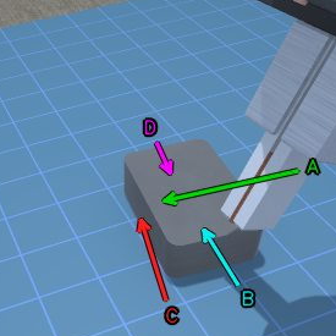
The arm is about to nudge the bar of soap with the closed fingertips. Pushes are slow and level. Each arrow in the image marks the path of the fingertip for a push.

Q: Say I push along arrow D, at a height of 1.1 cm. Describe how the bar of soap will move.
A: It slides along with almost no turn.
